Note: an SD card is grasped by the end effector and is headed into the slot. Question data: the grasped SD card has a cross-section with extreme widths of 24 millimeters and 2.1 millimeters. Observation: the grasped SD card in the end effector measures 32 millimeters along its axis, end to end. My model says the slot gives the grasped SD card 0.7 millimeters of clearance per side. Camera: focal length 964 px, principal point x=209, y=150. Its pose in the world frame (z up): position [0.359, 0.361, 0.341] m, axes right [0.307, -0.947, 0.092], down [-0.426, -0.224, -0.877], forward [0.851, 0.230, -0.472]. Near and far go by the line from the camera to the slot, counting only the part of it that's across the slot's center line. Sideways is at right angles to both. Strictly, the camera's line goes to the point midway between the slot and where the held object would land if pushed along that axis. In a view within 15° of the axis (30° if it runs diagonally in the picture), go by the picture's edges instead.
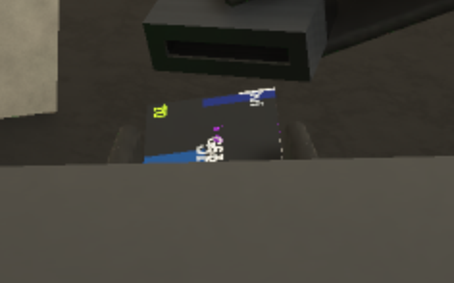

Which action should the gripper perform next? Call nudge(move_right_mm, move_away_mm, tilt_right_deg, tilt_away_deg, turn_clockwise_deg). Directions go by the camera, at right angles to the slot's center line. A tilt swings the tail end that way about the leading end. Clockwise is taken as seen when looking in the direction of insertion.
nudge(-1.9, 0.3, -17, 10, 0)
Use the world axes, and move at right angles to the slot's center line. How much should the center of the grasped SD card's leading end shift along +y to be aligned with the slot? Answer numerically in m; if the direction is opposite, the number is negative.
+0.0019
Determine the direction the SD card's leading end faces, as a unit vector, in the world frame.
[0.92, 0.33, 0.20]
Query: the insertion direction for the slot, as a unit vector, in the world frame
[0.96, 0.00, 0.27]
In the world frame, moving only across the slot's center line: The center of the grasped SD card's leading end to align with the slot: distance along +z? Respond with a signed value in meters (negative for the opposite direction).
+0.0004
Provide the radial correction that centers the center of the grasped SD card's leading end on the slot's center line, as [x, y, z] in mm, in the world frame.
[-0.1, 1.9, 0.4]
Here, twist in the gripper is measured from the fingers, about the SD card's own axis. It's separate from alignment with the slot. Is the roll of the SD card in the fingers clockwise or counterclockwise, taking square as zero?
counterclockwise
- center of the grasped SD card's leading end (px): x=211, y=100
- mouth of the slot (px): x=225, y=52
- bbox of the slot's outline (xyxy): [165, 41, 288, 63]
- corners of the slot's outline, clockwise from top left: x=165, y=41, x=286, y=49, x=288, y=63, x=168, y=55
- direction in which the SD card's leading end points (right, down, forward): [-0.01, -0.64, 0.77]
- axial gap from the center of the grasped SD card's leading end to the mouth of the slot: 0.0144 m
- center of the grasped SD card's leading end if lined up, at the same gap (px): x=201, y=96
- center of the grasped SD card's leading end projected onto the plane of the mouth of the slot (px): x=234, y=55
